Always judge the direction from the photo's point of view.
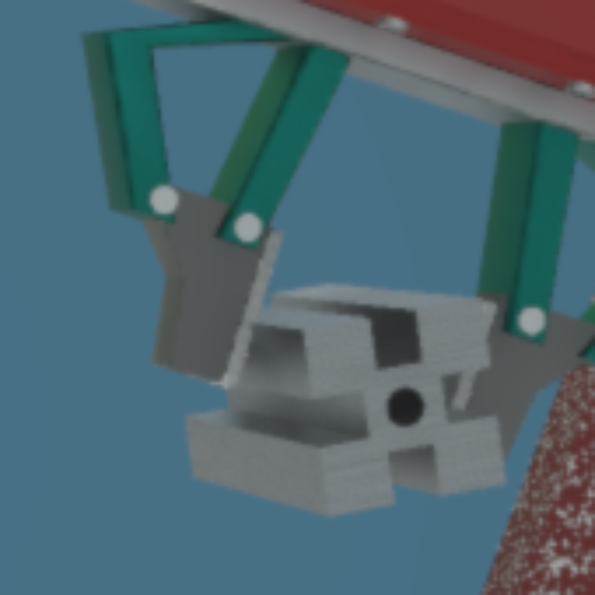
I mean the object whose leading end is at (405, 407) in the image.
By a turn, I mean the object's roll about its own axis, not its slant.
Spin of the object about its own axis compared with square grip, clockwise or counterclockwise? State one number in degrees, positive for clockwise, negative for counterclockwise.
-27
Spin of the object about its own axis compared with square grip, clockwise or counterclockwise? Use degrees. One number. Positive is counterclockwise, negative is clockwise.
27
